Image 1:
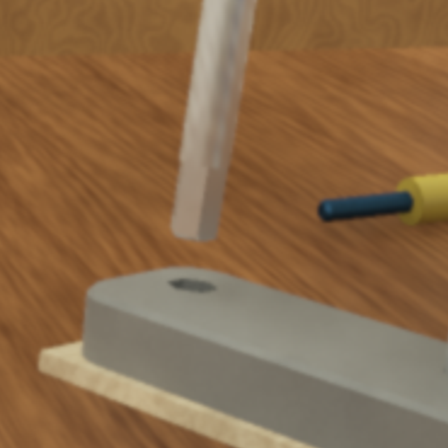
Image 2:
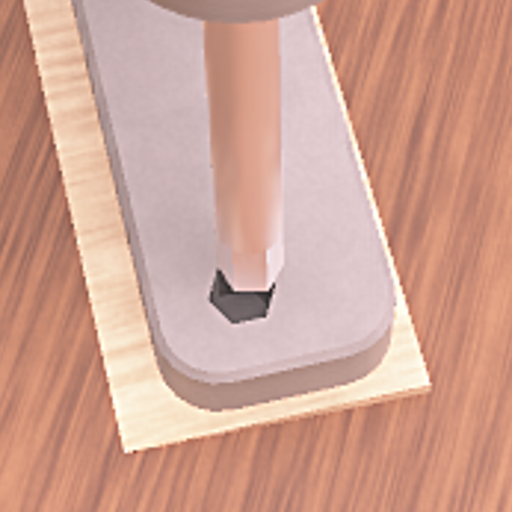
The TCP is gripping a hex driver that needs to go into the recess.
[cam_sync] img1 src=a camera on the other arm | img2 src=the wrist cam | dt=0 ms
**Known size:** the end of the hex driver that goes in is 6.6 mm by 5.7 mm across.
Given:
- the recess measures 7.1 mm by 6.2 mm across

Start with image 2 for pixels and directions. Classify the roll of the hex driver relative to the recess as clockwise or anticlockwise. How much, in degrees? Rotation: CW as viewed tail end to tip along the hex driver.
13° clockwise
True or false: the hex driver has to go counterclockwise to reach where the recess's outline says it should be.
True.
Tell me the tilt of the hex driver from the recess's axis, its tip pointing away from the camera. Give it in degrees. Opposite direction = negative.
-3
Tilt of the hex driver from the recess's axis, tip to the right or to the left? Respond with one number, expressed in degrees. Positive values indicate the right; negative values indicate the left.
1
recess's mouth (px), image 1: (192, 285)
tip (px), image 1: (193, 235)
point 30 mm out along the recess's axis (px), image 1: (219, 60)
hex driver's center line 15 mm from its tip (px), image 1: (210, 123)
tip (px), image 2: (250, 266)
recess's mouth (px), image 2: (241, 292)
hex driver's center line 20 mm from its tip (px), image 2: (246, 175)
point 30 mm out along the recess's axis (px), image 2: (239, 171)
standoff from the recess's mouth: 7 mm
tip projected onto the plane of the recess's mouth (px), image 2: (250, 292)
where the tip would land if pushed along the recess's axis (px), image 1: (187, 285)
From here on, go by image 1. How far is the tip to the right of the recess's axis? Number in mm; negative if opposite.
-1
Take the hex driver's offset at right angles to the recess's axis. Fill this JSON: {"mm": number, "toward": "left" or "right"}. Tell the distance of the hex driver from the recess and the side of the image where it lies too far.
{"mm": 1, "toward": "left"}
